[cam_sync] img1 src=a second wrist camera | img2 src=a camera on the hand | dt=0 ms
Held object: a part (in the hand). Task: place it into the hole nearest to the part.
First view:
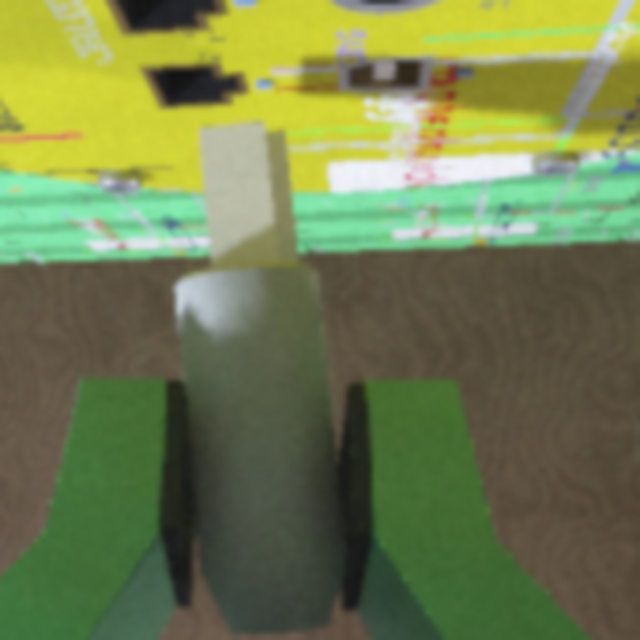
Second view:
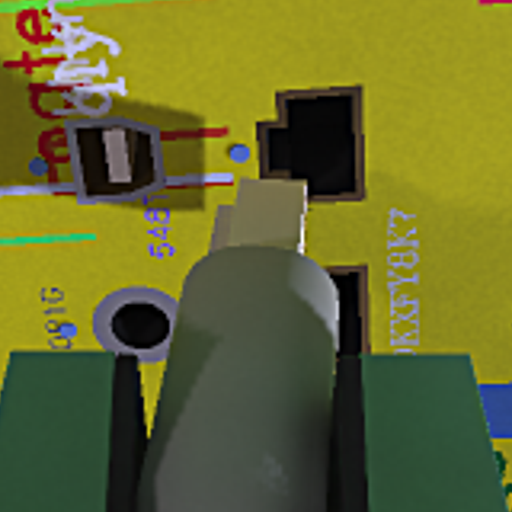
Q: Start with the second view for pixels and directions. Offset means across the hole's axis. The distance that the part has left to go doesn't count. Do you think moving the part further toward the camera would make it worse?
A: No
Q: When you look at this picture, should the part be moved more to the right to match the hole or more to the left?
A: right
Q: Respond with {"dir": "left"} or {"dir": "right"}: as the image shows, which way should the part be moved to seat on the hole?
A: {"dir": "right"}
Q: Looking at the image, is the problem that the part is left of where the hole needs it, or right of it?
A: It's left of it.
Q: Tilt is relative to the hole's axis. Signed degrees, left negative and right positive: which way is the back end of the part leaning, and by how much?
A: -5°
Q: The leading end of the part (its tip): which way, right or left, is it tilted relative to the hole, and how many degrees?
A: Right, 5°
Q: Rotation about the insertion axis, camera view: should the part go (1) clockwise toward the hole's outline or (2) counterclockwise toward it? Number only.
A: 2
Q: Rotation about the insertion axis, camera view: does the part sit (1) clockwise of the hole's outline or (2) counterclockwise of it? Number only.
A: 1
